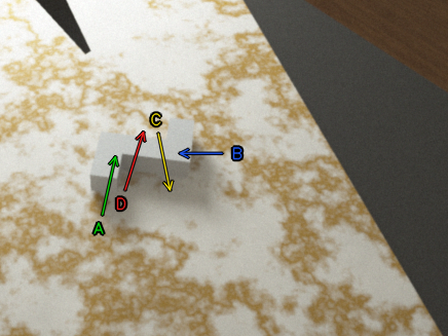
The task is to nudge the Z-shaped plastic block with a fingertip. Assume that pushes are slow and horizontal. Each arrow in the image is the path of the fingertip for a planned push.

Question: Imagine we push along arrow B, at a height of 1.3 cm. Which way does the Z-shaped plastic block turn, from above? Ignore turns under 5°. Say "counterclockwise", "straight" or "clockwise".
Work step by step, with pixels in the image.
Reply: The push goes from (222, 153) to (180, 153).
In the image, it goes mostly left.
The center of mass is at (144, 154).
The push's line passes through the center of mass.
Pushing left, through the center of mass, slides it with almost no turn.
Answer: straight
